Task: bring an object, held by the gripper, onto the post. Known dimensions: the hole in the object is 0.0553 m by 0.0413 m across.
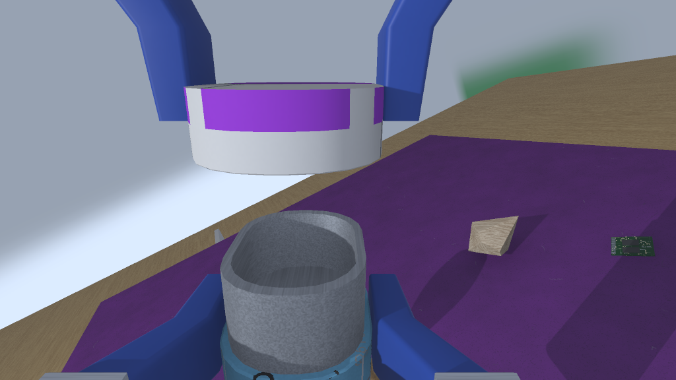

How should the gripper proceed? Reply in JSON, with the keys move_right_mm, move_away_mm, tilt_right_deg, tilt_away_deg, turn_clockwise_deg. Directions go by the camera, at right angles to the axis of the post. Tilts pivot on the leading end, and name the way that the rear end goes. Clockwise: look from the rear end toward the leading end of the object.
{"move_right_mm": 0.0, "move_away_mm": 0.0, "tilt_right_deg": 0, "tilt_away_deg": 0, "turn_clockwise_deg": 0}
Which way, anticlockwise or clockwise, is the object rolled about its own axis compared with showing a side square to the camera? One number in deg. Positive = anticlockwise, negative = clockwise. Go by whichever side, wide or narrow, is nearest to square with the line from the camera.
-7
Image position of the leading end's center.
[294, 146]
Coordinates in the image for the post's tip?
[298, 242]
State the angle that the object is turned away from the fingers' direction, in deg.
0
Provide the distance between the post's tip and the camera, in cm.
10.8 cm
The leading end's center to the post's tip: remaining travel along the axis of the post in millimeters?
29.2 mm
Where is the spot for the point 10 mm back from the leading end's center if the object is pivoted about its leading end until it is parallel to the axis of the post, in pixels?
[292, 108]
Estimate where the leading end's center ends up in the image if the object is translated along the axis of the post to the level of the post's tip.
[298, 242]
